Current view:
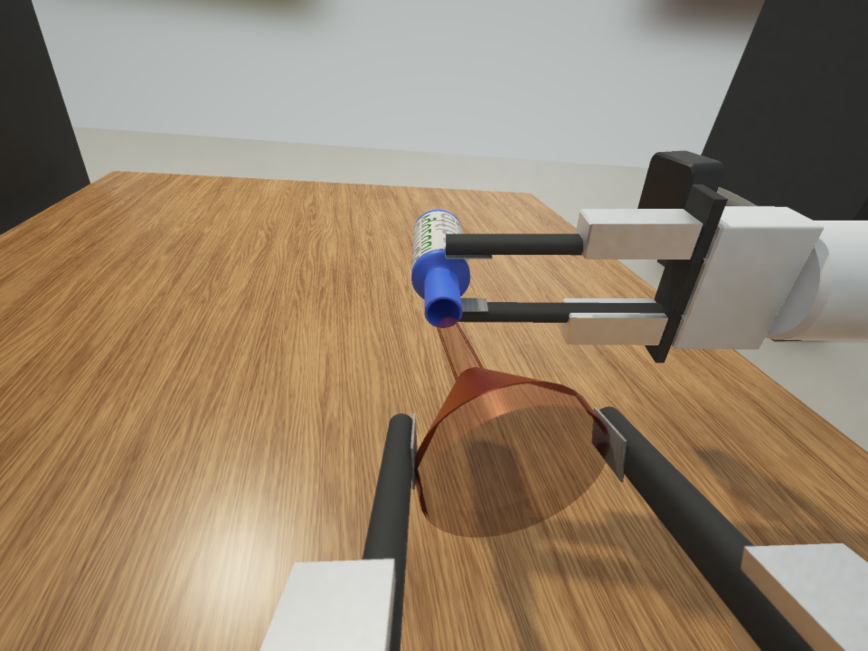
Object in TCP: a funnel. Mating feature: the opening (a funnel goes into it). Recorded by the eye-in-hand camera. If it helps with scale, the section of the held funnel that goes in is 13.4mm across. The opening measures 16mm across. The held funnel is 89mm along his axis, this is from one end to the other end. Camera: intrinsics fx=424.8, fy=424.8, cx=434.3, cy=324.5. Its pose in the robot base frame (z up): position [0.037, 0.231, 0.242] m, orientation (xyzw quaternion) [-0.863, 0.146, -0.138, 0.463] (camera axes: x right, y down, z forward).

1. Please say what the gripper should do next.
Swing the funnel's tail end 12° left, pivoting on its leading end. Shift the funnel 1 mm left and 5 mm towards the camera. Then guide it straight in.
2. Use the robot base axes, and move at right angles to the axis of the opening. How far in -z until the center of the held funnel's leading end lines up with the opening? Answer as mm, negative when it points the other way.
-5
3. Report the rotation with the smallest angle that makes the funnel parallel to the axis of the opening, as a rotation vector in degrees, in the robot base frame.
[2, 0, -12]
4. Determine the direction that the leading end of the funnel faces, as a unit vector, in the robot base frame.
[0.16, 0.99, 0.01]
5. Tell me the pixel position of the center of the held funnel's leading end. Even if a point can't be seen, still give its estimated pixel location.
(447, 326)
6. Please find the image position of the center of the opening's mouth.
(443, 313)
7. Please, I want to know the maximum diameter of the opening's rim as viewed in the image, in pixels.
33
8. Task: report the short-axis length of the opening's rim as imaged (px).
27
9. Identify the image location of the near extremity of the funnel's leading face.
(446, 317)
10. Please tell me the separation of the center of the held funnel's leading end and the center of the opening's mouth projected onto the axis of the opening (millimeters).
3
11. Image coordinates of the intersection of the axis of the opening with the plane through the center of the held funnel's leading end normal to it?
(443, 316)
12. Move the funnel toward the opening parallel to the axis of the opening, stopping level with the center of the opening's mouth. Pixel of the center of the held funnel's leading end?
(447, 322)
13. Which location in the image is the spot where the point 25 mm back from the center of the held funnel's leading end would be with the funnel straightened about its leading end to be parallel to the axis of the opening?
(450, 358)
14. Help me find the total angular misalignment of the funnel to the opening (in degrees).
12
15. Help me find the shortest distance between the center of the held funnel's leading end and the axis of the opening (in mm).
6
